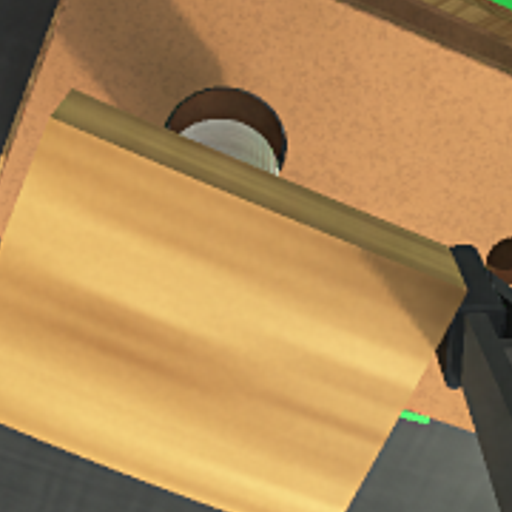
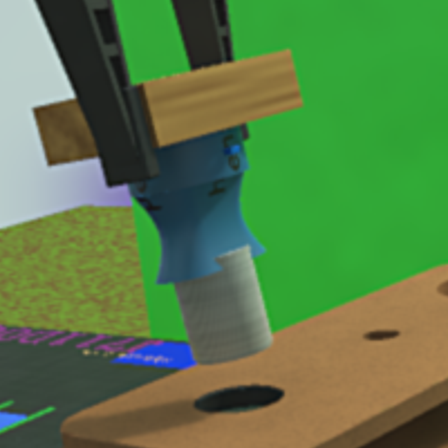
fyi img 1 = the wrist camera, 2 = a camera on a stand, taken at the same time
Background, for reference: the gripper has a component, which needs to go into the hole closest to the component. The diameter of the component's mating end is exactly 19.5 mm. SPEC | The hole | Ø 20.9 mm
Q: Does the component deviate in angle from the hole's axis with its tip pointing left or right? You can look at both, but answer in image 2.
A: right
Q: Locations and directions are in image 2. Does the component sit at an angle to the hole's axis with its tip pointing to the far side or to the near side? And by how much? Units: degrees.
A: 3.9° to the near side
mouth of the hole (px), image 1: (224, 145)
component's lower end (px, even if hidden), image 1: (220, 173)
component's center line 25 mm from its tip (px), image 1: (213, 224)
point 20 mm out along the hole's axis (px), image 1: (217, 195)
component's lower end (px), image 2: (233, 352)
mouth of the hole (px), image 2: (239, 398)
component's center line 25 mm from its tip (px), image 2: (208, 252)
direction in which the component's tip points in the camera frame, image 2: [0.21, 0.95, 0.23]
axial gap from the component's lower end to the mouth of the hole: 11.6 mm
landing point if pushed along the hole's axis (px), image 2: (239, 398)
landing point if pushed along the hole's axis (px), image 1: (224, 146)
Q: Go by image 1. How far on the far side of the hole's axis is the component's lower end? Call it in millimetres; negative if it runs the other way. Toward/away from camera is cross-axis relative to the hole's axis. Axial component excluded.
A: 0.1
